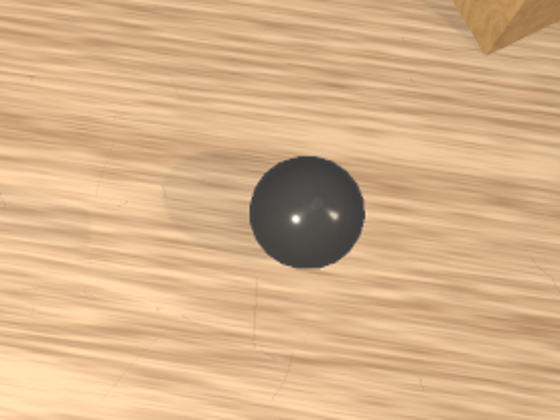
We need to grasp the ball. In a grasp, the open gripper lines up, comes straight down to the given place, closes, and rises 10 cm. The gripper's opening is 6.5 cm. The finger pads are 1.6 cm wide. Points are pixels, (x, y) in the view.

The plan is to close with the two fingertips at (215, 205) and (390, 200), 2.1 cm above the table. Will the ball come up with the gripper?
Yes.
